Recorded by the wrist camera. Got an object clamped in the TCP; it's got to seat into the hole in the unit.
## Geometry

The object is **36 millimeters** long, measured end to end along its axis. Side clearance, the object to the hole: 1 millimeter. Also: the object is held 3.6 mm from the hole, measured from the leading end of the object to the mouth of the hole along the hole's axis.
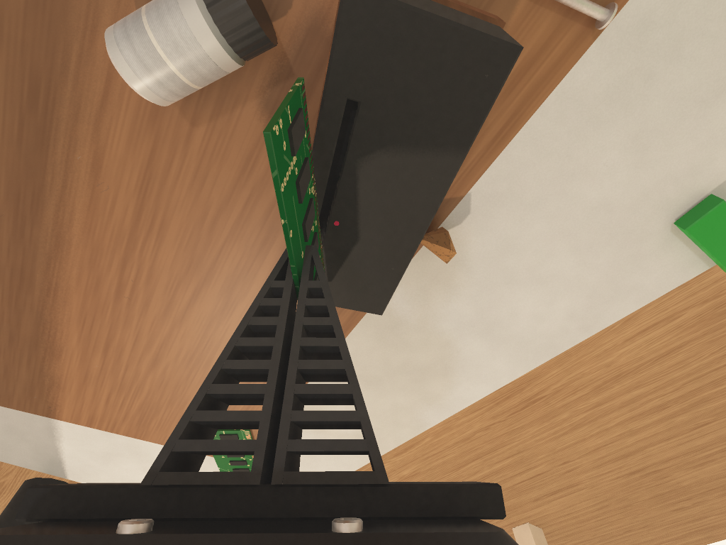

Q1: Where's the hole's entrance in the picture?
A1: x=323, y=220
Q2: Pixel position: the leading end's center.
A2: x=316, y=211
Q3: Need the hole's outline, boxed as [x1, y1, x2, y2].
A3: [301, 100, 358, 294]
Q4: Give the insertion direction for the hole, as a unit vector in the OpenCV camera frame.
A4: [0.01, -0.71, 0.71]
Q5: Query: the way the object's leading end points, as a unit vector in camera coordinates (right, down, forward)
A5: [0.05, -0.69, 0.72]
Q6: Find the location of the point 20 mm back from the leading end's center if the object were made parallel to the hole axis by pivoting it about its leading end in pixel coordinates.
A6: x=308, y=248
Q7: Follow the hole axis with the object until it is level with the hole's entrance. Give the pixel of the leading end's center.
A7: x=317, y=205
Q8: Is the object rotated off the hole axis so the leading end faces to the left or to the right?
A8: right
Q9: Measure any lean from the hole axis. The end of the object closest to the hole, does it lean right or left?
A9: It leans right.
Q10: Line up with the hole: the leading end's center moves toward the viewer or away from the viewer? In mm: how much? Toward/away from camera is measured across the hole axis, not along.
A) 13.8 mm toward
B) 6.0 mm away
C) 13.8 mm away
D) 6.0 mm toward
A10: B
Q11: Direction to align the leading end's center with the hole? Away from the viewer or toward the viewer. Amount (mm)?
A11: 6.0 mm away
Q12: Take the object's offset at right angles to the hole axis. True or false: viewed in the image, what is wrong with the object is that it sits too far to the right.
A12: False
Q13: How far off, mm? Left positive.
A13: 3.2 mm
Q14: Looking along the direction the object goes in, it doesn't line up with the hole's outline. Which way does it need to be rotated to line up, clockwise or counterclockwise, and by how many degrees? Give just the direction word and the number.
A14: clockwise 16
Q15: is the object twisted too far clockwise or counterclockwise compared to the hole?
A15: counterclockwise
